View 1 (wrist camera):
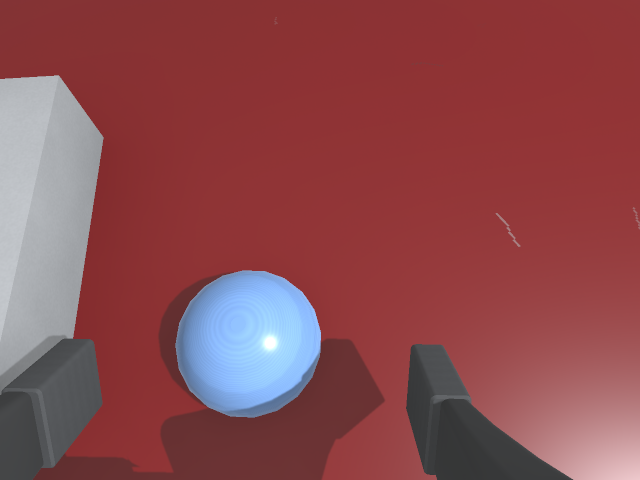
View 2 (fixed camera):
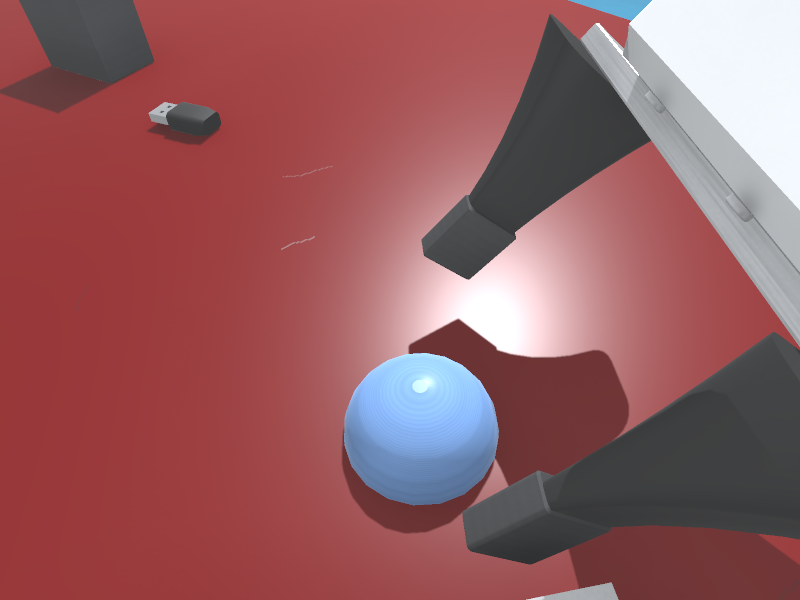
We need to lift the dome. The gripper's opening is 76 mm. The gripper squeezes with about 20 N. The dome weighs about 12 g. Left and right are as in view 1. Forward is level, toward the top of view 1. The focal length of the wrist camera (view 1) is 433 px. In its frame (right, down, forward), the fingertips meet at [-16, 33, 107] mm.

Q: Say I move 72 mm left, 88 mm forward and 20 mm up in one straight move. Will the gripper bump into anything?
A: Yes.
